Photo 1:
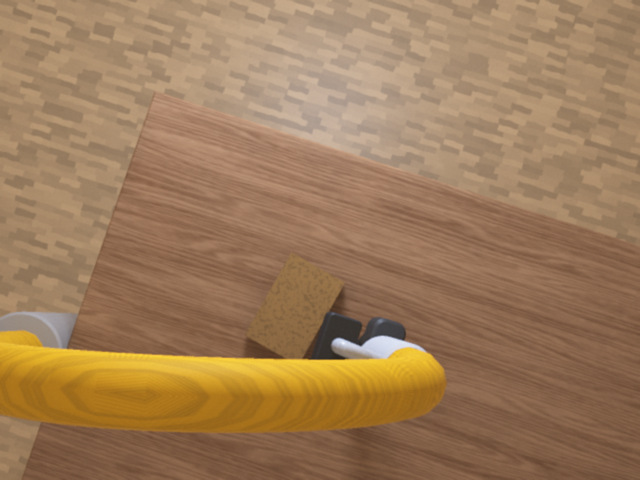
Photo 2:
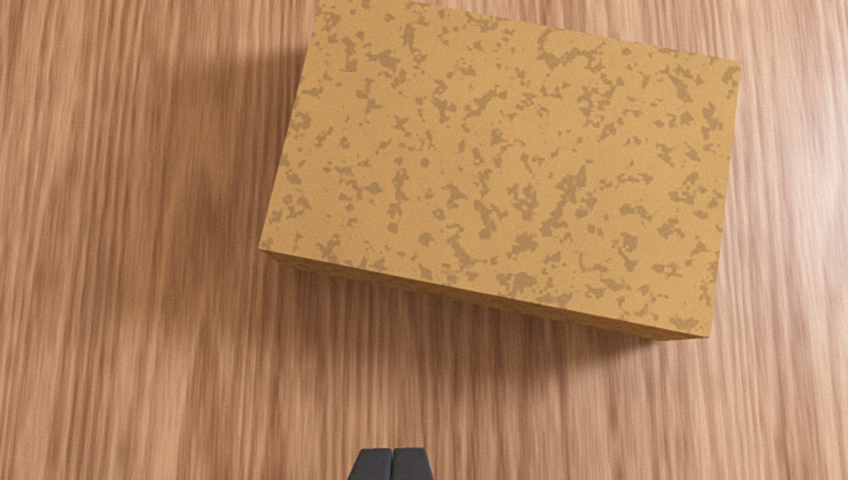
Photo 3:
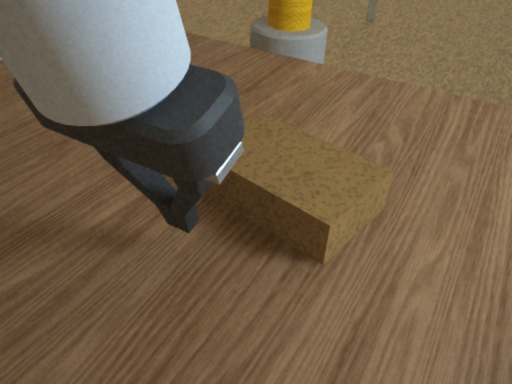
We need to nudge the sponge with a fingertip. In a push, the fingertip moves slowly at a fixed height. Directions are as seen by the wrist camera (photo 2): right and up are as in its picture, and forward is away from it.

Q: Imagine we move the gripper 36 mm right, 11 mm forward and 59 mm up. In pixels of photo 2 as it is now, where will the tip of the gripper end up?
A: (545, 208)

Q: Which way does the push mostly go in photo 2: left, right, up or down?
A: up

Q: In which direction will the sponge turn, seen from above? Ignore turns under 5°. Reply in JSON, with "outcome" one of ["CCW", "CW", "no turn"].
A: {"outcome": "CCW"}
